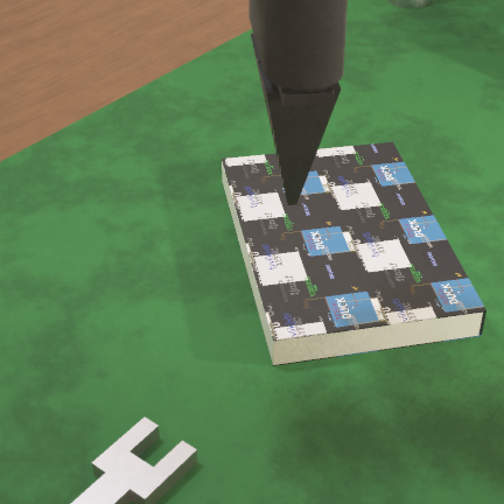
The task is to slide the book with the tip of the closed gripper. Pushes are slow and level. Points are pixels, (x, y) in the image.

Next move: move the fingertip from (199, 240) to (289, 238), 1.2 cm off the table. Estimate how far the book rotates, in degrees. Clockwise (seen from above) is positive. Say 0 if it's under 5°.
0

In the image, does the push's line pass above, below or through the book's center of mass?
Through it
